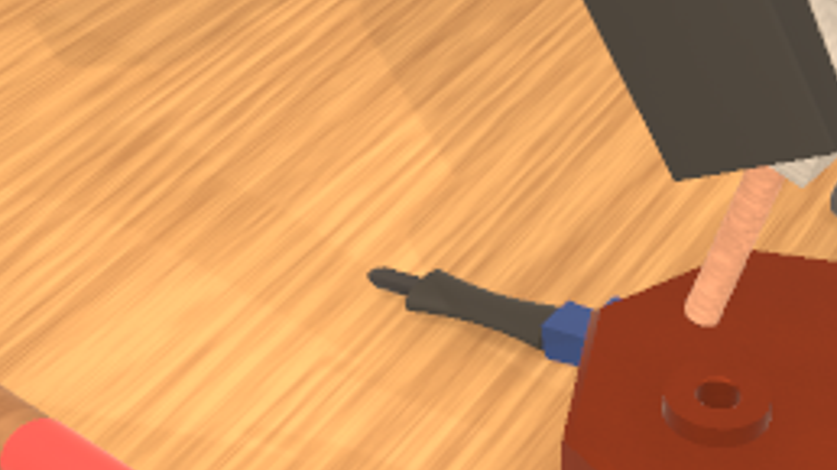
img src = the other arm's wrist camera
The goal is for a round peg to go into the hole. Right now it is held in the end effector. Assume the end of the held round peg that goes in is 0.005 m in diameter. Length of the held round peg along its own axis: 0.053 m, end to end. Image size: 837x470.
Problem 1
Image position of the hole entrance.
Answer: (718, 392)

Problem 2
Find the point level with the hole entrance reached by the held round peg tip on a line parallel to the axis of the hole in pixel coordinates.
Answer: (694, 382)

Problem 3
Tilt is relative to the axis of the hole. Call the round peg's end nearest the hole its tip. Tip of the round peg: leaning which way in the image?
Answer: Left

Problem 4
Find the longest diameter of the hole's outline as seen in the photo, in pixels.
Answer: 44 px

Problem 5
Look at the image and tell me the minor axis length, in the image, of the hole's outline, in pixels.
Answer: 28 px

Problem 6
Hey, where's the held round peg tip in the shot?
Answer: (700, 316)

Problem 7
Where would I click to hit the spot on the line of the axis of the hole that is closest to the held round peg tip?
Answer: (724, 327)

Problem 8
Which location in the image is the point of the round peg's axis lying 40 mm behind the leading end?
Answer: (812, 72)

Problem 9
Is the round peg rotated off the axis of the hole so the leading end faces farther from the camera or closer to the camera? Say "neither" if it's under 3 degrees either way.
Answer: neither

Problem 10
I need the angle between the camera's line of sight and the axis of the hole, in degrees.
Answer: 49.9 degrees

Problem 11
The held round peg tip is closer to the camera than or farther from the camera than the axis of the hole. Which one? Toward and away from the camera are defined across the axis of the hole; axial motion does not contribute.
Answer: Farther
